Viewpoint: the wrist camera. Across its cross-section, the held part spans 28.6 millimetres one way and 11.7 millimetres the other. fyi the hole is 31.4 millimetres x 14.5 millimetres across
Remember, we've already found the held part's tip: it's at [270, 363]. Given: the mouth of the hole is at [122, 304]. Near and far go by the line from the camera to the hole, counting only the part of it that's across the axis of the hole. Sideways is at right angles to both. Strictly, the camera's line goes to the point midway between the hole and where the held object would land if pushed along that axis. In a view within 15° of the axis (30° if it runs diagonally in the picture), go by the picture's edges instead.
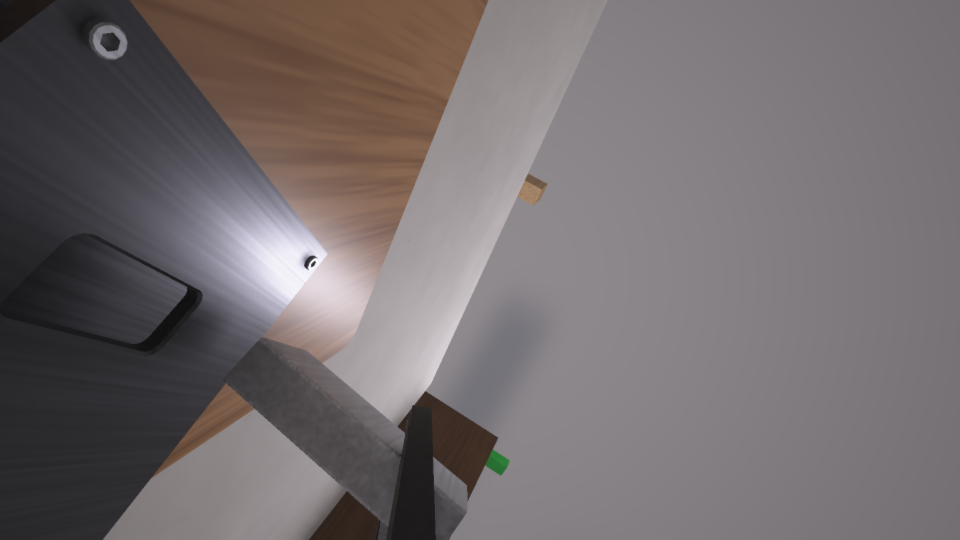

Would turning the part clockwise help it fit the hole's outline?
Yes.
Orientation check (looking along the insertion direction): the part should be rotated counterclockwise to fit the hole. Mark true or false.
False
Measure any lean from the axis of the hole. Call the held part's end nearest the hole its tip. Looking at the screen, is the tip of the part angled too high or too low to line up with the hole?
Too high
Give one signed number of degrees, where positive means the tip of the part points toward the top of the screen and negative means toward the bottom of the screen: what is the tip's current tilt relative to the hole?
6
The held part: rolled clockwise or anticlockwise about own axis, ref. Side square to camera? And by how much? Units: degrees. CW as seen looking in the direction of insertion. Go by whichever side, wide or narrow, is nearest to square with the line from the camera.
12° anticlockwise
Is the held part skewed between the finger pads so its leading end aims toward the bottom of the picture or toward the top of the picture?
up
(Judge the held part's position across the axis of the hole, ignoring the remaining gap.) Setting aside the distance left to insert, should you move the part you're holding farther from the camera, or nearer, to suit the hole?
Nearer
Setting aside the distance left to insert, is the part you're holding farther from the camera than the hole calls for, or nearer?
Farther
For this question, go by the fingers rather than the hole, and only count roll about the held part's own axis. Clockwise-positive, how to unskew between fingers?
-28°
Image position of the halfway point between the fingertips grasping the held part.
[405, 459]
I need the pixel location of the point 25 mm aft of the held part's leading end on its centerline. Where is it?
[347, 430]
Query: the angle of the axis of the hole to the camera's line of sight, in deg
51
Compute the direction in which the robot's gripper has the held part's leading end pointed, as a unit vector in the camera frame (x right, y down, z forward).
[-0.79, -0.59, 0.15]
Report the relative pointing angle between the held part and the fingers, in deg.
70
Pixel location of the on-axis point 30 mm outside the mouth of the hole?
[259, 398]
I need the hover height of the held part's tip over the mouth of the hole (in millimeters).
12.4
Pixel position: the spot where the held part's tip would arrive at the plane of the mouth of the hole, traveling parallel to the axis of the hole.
[231, 337]
